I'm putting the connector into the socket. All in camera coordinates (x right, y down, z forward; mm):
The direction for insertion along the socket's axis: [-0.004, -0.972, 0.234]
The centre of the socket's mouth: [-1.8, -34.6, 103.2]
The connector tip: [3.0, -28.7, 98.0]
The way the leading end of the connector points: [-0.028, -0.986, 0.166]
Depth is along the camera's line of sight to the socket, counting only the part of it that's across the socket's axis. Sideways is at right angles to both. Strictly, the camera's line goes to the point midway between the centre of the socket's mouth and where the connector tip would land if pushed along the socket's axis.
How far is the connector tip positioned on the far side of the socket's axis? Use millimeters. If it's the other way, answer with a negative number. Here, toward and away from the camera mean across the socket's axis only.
-4
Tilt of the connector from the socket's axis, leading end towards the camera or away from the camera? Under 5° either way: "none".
none
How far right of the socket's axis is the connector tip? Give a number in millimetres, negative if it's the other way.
5
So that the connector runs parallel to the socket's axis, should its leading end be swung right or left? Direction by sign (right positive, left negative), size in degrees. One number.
1
